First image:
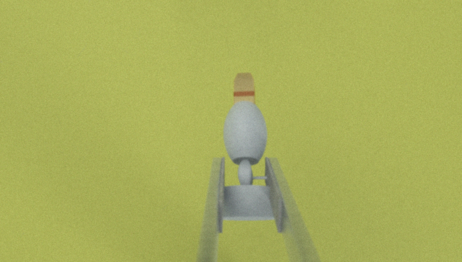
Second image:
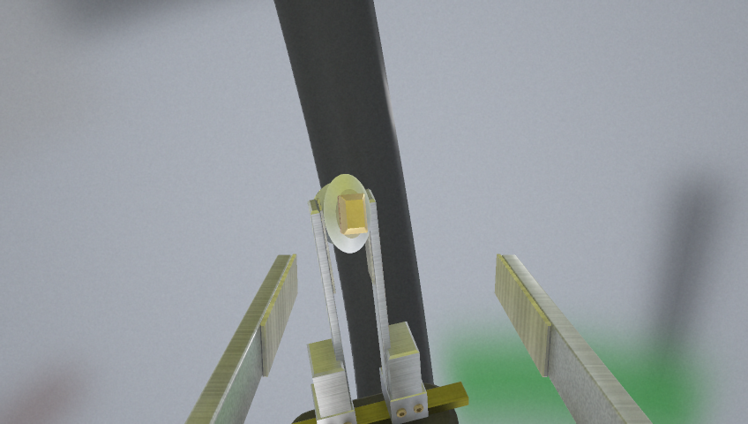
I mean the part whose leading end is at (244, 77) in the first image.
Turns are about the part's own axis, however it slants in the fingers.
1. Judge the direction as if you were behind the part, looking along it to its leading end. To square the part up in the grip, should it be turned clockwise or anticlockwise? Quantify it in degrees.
6° clockwise

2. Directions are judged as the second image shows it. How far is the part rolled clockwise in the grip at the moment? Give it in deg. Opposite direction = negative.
6

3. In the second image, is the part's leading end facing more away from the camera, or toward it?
toward

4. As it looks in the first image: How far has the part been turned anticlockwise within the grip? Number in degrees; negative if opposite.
6
